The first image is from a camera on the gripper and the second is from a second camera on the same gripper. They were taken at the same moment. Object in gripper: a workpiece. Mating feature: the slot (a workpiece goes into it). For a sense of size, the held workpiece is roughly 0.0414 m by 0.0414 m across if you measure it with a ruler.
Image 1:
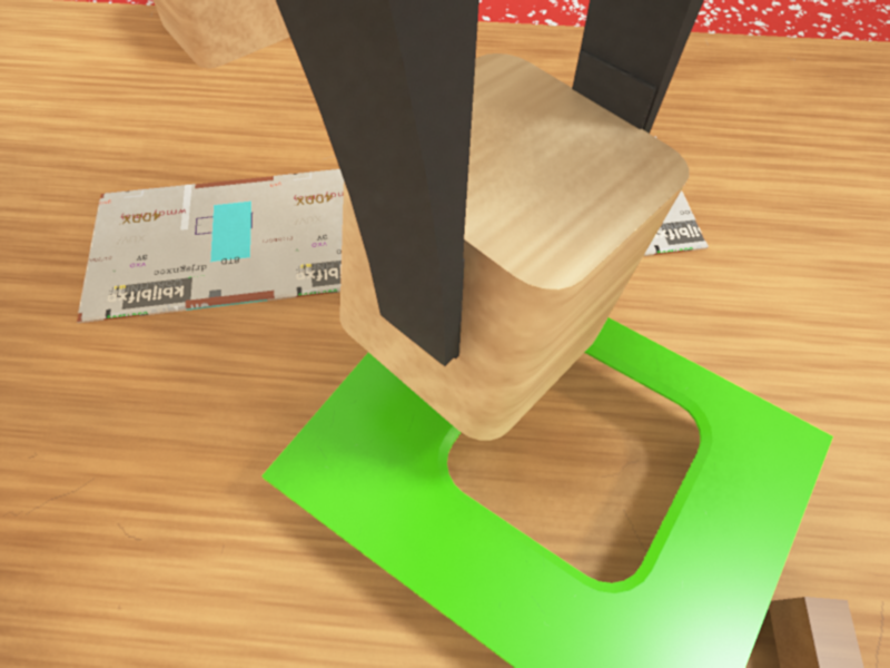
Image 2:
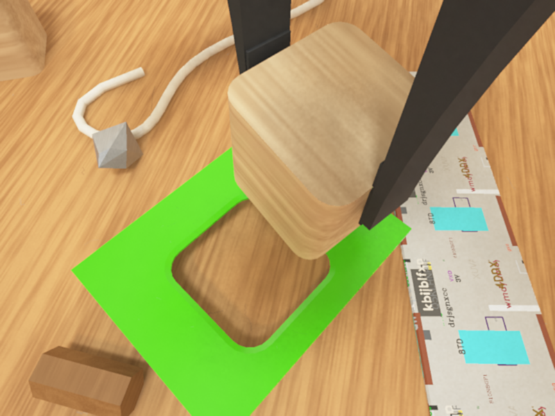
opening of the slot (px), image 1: (576, 444)
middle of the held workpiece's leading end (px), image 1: (472, 320)
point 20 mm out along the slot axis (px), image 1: (595, 405)
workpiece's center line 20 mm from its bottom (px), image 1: (492, 254)
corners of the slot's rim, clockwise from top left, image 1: (538, 322), (714, 420), (625, 599), (432, 470)
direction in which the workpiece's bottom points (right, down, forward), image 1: [-0.14, 0.60, 0.79]
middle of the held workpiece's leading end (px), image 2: (313, 182)
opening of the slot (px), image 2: (250, 263)
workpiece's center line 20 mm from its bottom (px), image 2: (323, 152)
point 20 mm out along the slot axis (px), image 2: (247, 237)
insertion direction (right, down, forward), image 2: [0.00, 0.54, 0.84]
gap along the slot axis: 21.5 mm
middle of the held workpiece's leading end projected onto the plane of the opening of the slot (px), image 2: (308, 214)
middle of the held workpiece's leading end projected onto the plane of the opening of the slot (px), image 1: (468, 370)
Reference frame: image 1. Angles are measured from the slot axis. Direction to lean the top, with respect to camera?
Toward the camera.
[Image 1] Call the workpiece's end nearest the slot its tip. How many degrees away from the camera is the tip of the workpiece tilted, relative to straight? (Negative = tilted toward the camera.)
-7°
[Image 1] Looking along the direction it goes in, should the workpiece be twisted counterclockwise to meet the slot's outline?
Yes.
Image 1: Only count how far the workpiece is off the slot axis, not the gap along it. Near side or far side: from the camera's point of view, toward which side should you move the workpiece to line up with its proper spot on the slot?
Near side
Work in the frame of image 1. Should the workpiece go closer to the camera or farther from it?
Closer
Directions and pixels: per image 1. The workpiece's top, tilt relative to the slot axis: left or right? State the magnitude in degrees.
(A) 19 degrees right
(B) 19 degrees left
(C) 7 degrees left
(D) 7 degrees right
D
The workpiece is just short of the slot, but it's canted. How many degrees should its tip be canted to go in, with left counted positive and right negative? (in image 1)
-7°
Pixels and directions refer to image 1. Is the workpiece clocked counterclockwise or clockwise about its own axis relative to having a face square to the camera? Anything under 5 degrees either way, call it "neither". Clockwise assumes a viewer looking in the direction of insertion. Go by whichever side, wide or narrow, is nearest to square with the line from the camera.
clockwise
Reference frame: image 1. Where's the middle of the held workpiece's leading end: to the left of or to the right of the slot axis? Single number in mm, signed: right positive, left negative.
-27.1
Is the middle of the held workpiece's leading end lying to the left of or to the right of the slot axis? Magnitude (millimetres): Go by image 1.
27.1 mm left
